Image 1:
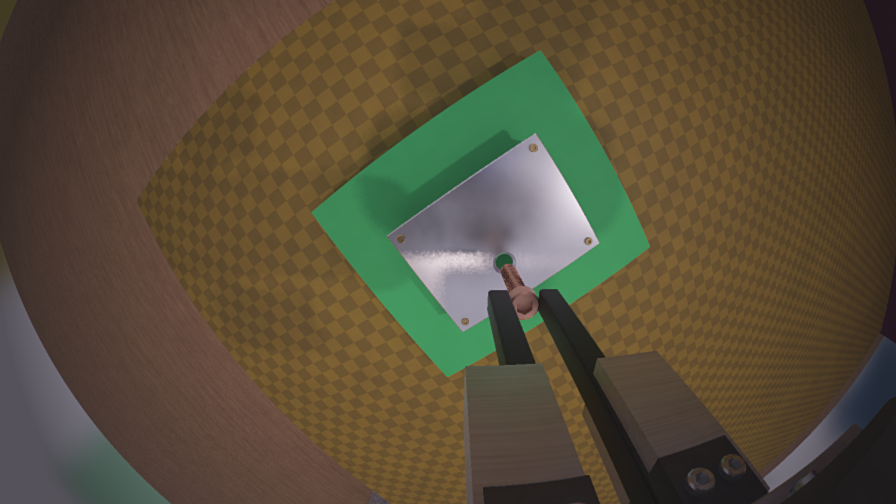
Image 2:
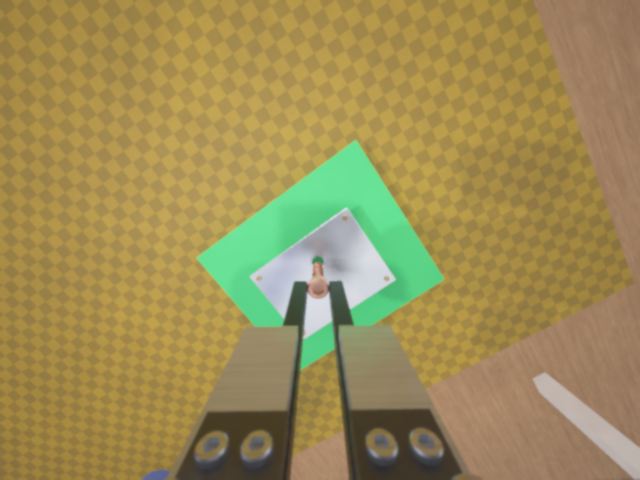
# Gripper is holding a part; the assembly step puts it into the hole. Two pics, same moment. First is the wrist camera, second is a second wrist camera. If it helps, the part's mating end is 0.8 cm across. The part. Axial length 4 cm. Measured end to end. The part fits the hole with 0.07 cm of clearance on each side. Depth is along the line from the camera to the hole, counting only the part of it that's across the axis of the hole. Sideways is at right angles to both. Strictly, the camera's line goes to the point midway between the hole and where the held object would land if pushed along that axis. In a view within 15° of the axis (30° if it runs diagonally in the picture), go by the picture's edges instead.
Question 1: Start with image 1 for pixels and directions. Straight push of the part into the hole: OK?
Yes. It's lined up and straight, so guide it straight in.
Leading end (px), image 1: (508, 271)
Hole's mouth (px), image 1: (504, 263)
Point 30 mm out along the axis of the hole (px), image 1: (515, 285)
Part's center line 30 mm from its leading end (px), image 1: (520, 296)
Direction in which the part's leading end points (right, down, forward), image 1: [0.00, -0.27, 0.96]
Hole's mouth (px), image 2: (317, 262)
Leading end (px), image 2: (318, 267)
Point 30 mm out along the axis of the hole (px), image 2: (318, 276)
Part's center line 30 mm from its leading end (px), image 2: (318, 283)
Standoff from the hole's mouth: 11.6 mm
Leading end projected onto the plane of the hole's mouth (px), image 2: (317, 262)
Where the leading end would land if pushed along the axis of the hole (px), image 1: (504, 263)
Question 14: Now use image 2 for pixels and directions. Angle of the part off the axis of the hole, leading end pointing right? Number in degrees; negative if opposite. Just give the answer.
0
